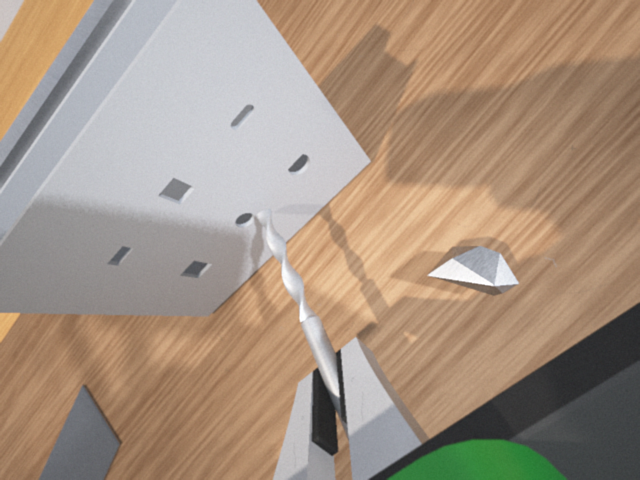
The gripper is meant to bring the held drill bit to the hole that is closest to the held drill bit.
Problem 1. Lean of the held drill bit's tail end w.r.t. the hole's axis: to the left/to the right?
left

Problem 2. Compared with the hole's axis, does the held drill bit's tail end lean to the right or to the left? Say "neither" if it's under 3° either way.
left

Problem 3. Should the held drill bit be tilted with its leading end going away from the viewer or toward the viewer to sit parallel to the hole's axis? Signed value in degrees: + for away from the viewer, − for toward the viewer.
3

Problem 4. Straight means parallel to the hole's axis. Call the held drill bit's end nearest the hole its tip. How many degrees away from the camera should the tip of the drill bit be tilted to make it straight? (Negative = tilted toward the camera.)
3°
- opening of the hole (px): (244, 220)
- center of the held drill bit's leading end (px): (263, 212)
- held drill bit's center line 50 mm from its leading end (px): (316, 335)
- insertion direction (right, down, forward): [-0.51, -0.71, 0.48]
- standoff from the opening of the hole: 2.5 mm
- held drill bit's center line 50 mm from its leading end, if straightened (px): (333, 323)
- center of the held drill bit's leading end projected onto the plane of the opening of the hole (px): (260, 208)
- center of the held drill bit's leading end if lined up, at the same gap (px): (247, 224)
